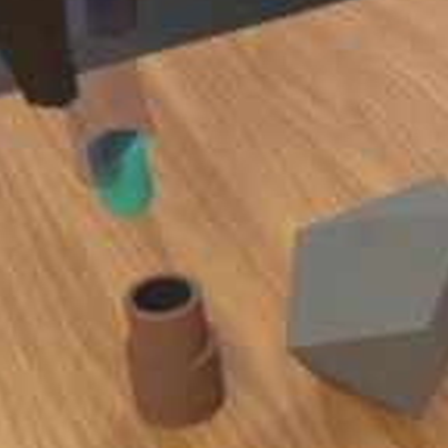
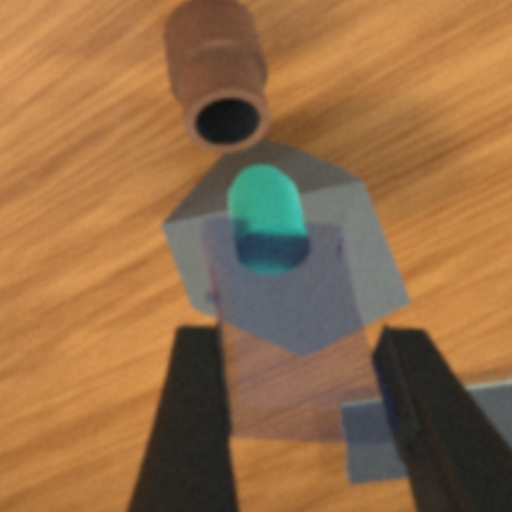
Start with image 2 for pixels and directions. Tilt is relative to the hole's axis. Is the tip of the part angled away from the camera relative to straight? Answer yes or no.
yes
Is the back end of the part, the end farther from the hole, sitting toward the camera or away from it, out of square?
Toward the camera
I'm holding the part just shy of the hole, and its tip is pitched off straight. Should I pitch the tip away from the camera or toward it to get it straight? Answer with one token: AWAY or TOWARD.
TOWARD
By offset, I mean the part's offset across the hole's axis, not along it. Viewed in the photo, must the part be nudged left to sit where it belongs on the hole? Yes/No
Yes
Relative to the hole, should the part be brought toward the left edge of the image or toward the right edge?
It should be brought toward the left edge.
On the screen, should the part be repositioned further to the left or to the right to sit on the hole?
It should be repositioned further to the left.
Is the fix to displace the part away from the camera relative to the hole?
Yes
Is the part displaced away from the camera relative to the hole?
No
